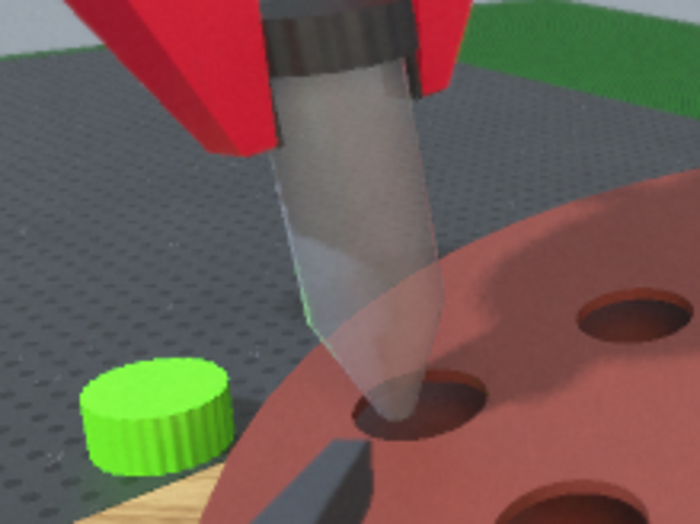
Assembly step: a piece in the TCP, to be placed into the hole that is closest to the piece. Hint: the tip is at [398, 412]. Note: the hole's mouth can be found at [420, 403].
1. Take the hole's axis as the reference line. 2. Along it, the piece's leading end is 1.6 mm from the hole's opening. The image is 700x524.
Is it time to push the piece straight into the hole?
Not yet. Swing the piece's rear end 4 deg toward the viewer, pivoting on its tip. Shift the piece 4.5 mm to the right and 4.3 mm away from the viewer. Then slide it straight in.

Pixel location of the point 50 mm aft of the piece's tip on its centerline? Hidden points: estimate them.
[348, 163]

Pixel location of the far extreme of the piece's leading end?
[396, 405]

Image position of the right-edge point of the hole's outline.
[487, 389]

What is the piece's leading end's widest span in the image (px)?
33 px

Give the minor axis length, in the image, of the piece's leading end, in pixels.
15 px

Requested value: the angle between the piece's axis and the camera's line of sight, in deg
63 deg

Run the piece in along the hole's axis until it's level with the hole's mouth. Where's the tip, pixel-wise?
[399, 419]
